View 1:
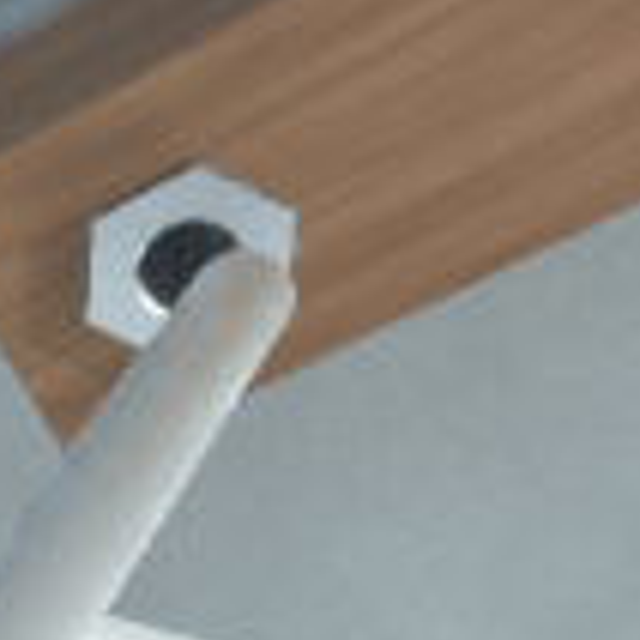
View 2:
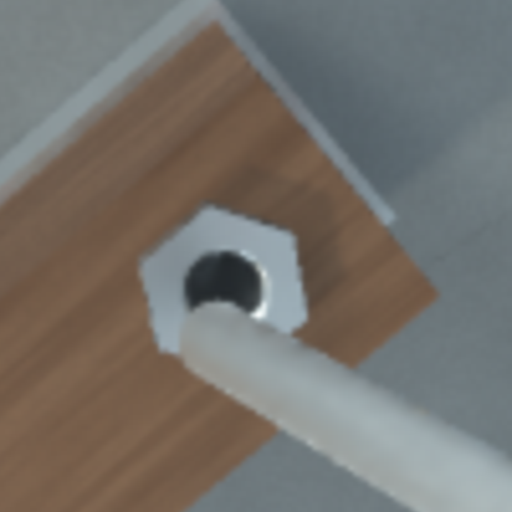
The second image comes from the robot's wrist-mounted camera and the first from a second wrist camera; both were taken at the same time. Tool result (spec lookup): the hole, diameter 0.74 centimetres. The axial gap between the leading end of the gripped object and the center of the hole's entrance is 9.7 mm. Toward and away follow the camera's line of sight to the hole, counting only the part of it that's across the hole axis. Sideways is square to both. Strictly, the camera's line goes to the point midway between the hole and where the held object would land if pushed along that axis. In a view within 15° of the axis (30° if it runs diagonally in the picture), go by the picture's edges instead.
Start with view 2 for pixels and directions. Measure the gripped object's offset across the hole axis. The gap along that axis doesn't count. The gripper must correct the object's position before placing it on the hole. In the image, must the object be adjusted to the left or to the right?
To the right

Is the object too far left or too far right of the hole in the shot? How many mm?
Left, 2.6 mm

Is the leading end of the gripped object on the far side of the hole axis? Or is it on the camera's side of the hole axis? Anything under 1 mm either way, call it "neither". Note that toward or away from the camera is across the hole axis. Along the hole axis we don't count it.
neither

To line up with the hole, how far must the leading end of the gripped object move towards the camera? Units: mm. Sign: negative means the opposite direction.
0.4

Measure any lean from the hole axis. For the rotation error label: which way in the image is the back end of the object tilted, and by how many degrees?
Right, 16.5°

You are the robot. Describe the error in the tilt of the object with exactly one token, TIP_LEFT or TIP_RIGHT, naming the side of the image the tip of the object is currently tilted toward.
TIP_LEFT
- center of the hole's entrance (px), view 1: (189, 269)
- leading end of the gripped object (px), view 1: (242, 296)
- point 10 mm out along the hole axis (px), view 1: (205, 311)
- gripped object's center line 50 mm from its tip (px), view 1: (72, 546)
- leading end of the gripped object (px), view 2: (214, 339)
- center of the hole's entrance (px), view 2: (225, 292)
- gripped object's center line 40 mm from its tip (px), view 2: (444, 474)
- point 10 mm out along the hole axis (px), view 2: (240, 324)
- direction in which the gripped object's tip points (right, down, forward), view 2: [-0.52, -0.35, 0.78]
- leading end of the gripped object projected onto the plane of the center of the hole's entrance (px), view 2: (200, 307)
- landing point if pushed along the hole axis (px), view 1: (225, 255)

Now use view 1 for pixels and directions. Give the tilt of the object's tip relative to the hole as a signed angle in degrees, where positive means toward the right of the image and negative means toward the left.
+15.5°
